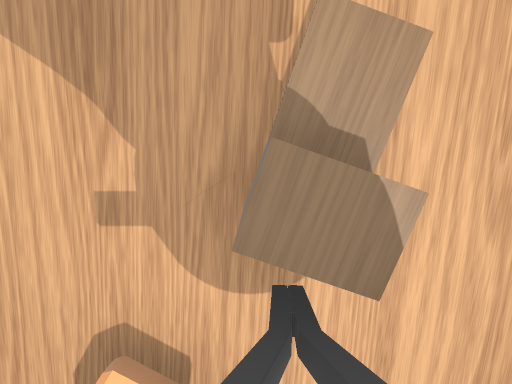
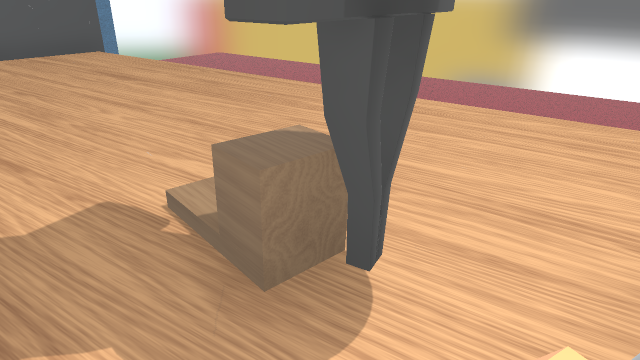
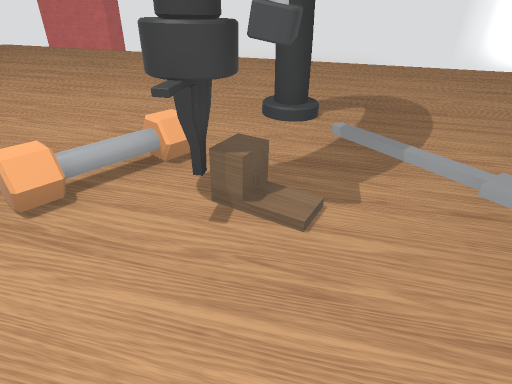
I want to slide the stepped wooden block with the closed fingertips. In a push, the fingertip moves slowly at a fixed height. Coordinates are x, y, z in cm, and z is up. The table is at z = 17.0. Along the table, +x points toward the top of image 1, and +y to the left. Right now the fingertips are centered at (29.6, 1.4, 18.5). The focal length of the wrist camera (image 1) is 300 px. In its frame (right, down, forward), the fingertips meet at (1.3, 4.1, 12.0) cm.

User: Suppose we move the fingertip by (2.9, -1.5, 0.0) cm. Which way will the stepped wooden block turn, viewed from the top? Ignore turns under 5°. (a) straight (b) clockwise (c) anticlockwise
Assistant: c

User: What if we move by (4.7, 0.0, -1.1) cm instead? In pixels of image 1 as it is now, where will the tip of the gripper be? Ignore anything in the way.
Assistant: (287, 175)
